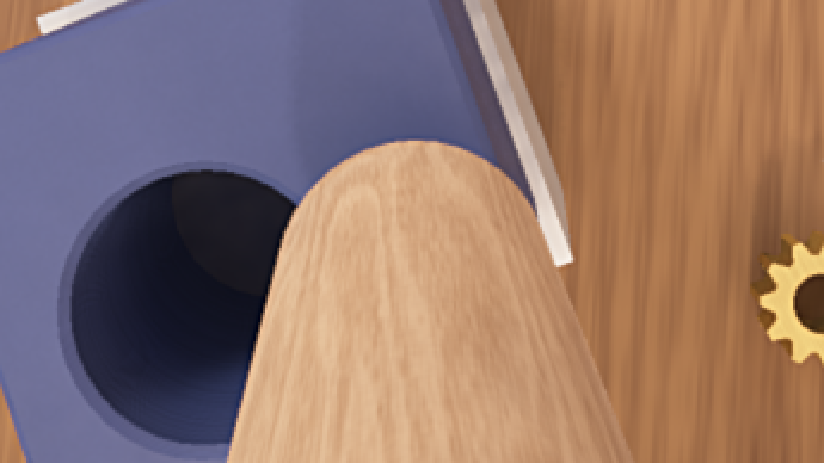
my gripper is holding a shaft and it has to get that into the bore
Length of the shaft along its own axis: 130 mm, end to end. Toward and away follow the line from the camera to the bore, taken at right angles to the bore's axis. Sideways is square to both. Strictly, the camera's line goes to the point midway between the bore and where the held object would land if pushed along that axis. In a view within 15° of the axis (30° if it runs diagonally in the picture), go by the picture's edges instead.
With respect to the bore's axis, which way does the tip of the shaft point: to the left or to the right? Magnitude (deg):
Left, 3°
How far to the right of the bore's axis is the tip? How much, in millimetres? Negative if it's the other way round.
21.3
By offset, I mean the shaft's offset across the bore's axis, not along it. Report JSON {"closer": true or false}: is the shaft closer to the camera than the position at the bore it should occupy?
{"closer": true}
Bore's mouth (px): (203, 309)
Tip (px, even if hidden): (413, 273)
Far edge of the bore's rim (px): (152, 439)
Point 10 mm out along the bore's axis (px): (188, 335)
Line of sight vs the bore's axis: 19°
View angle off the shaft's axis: 16°
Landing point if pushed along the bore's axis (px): (416, 252)
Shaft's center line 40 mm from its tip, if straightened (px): (395, 396)
